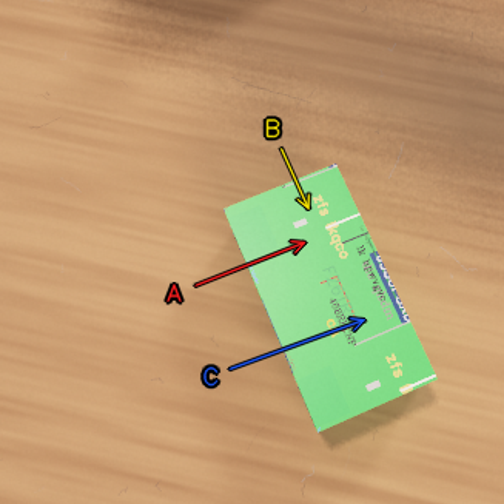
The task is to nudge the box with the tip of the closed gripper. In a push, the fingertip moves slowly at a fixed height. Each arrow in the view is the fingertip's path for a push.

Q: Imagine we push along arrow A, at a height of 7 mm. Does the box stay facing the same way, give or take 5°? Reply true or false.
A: false

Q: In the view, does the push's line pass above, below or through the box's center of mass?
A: Above it

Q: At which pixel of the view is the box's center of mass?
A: (325, 299)

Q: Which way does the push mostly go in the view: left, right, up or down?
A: right
